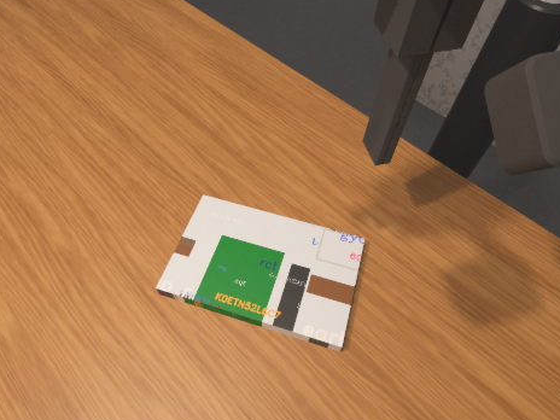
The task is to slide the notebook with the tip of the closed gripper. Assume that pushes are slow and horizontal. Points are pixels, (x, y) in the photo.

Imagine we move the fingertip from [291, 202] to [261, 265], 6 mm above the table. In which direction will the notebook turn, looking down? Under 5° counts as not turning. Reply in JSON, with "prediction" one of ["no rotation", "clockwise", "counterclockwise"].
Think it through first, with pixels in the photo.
In the photo, it goes mostly down.
The center of mass is at [264, 265].
The push's line passes through the center of mass.
Pushing down, through the center of mass, slides it with almost no turn.
Answer: {"prediction": "no rotation"}
